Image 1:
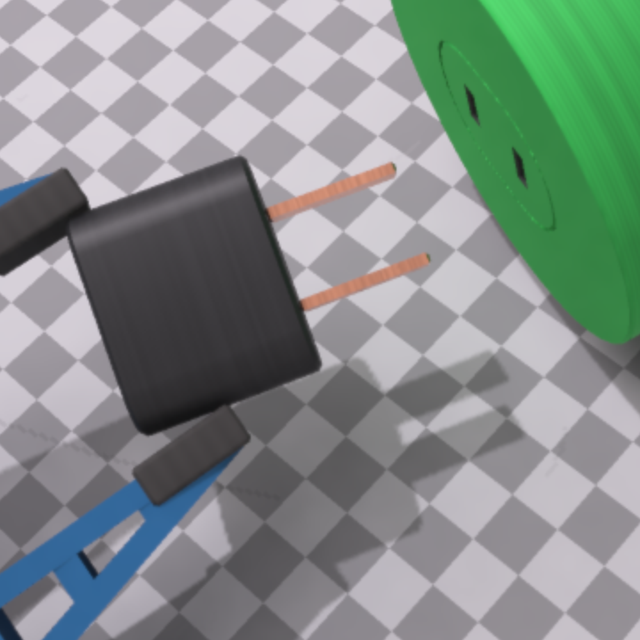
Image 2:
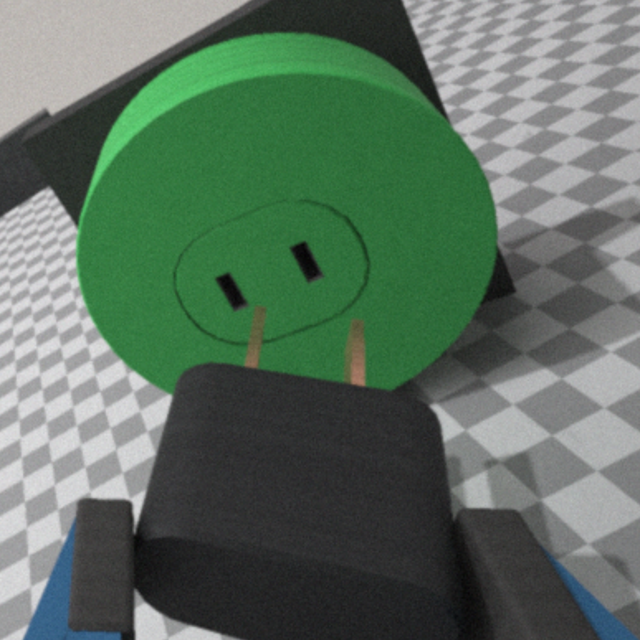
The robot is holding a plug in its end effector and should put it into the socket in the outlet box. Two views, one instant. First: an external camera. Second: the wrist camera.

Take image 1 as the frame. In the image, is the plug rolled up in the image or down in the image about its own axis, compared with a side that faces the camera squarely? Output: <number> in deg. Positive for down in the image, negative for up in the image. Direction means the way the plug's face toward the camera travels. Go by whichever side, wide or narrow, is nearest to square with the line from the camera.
-5

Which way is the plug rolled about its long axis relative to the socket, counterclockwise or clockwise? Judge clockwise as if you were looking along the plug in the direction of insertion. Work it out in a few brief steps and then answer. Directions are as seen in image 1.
Across its tip, its midline runs from [393, 163] to [431, 263]
Matched to the socket, that would run from [395, 173] to [429, 255]
So it's rolled about 29° clockwise
Answer: Clockwise

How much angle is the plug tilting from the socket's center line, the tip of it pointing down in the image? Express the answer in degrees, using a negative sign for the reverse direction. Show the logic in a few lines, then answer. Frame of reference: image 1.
Tip at [412, 213]
30 mm back along its center line: [196, 294]
If it were straight, that would be at [210, 327]
The difference has a component of 35.5 px up in the image
At about 7.71 px/mm, that's 35.5 / 7.71 = 4.6 mm
Its back end leans asin(4.6 / 30) = 9° that way, so its tip points down in the image
Answer: 9

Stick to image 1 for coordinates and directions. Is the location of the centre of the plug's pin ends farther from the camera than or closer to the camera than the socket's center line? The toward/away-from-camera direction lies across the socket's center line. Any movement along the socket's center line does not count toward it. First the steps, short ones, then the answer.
Image 1: tip at [412, 213], socket at [495, 136]
Image 2: tip at [305, 328], socket at [268, 277]
Let g be the gap along the axis, d the offset away from image 1's camera, and s the offset downward in image 1
s ≈ 3.6 mm
In image 1 it looks 14.7 mm out along the axis: 0.98 g + 0.21 d = 14.7
In image 2 it looks 7.8 mm out along the axis: 0.53 g + 0.81 d + 0.25 s = 7.8
Solving: g = 15.3 mm, d = -1.5 mm
Answer: Closer

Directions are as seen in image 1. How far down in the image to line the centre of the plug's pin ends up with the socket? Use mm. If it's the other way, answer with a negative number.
-3.6

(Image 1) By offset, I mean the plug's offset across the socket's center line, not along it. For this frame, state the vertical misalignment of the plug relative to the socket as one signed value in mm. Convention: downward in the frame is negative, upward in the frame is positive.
-3.6 mm

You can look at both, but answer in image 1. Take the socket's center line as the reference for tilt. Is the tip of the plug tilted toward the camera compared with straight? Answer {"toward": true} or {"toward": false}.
{"toward": true}
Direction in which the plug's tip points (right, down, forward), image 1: [0.93, -0.34, 0.13]
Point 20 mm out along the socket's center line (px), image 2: [280, 354]
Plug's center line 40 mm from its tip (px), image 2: [284, 588]
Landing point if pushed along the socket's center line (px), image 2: [293, 271]
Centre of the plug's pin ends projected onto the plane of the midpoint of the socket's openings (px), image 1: [510, 158]
